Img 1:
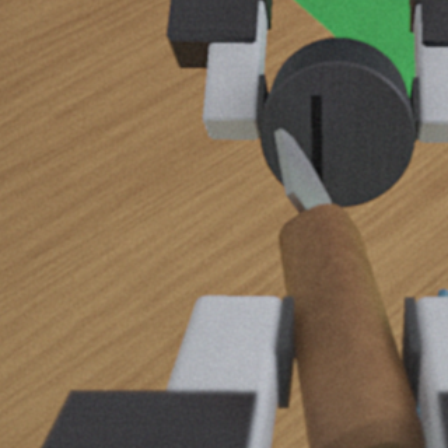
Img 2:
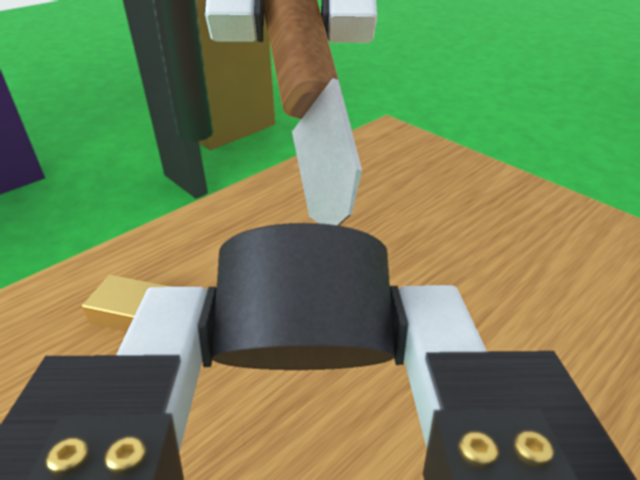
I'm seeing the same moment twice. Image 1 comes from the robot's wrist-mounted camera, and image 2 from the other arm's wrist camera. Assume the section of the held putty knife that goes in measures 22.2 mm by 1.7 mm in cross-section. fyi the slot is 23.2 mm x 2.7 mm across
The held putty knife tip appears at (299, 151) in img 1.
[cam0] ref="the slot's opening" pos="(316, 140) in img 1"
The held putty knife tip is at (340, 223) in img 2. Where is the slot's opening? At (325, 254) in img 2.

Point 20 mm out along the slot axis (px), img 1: (312, 173)
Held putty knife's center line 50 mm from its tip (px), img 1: (329, 276)
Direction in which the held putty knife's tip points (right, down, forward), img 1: [-0.20, -0.55, 0.81]
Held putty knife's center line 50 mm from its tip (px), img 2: (304, 68)
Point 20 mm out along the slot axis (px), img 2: (324, 178)
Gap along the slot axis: 7.9 mm
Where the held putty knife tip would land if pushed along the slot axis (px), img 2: (341, 254)
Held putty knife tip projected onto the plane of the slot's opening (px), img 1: (302, 139)
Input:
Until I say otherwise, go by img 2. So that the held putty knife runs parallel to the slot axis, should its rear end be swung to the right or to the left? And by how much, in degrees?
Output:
Right, 10°
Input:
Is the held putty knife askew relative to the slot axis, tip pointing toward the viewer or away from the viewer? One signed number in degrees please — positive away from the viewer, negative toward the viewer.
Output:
-4
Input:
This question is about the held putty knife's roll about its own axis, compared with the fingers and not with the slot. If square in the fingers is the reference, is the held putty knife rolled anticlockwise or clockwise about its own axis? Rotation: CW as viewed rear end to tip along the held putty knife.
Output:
Anticlockwise
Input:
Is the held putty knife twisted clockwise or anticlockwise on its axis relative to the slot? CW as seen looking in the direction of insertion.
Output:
Anticlockwise
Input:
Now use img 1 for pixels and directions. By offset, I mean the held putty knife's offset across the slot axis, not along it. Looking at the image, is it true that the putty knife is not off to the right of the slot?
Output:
Yes
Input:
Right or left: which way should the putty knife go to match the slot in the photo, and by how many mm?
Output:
Right, 3.7 mm
